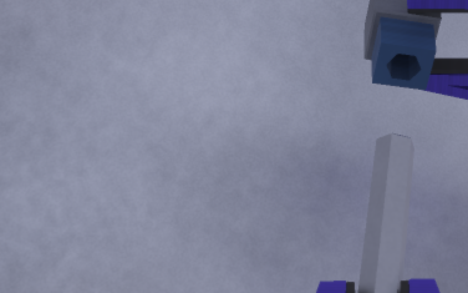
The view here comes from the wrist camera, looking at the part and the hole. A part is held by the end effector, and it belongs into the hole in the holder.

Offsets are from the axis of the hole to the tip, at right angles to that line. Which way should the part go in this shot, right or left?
It should go right.
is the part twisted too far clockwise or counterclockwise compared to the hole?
clockwise
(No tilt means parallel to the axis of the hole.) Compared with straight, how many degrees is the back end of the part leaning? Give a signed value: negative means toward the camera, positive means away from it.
+18°
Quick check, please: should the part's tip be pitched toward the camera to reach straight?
No
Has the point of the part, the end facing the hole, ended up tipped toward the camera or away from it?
Toward the camera
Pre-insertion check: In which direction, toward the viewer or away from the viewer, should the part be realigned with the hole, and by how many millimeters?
Away from the viewer, 4 mm
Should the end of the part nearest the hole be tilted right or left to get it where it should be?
left
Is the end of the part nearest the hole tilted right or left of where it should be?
right
